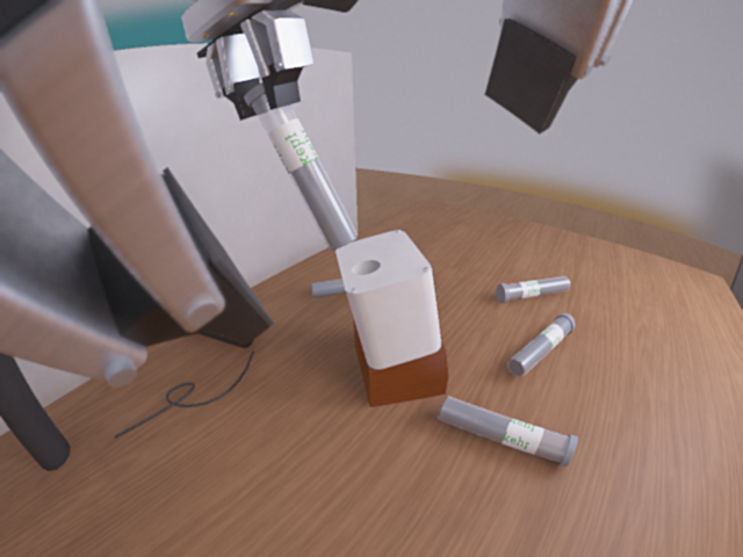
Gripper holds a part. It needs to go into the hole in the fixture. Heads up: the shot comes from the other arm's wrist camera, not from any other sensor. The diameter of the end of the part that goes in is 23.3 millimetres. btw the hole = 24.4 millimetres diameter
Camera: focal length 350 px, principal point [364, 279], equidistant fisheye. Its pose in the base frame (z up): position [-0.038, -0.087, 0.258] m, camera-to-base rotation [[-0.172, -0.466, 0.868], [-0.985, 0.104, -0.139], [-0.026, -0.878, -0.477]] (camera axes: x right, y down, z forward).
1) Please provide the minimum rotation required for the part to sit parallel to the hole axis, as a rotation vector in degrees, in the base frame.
[12, -10, 2]
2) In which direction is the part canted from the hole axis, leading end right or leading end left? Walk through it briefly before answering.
Leading end at [343, 242]
50 mm back along its center line: [310, 180]
If it were straight, that would be at [325, 176]
The difference has a component of 15.9 px left
At about 1.49 px/mm, that's 15.9 / 1.49 = 10.7 mm
Its back end leans asin(10.7 / 50) = 12° that way, so its leading end points right
Answer: Right
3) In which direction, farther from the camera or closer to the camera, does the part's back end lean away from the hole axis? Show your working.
If it were straight, the part would be seen about 67° from end-on
It's seen about 78° from end-on
Its back end leans 78 - 67 = 11° farther from the camera, so its leading end points closer to the camera
Answer: Farther
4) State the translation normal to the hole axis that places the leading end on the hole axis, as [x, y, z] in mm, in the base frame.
[25.5, -12.7, 2.6]
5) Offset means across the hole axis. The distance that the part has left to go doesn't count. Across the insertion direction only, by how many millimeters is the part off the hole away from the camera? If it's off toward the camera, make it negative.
-26.1 mm
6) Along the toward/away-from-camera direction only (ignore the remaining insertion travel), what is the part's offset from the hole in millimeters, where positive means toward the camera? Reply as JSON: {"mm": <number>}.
{"mm": 26.1}
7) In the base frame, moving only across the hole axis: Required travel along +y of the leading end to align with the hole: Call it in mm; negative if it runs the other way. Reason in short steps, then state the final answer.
Move right ≈ 11.9 mm, along [-0.04, -0.98, 0.20]
Move farther from the camera ≈ 26.1 mm, along [1.00, -0.04, 0.01]
y: 11.9 × -0.98 + 26.1 × -0.04 = -12.7 mm
Answer: -12.7
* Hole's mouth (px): [366, 267]
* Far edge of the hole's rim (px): [364, 260]
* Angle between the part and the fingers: 16°
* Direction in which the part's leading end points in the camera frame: [0.44, 0.84, 0.33]
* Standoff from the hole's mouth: 37.4 mm
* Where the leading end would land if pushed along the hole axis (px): [355, 286]
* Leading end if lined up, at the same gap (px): [355, 226]
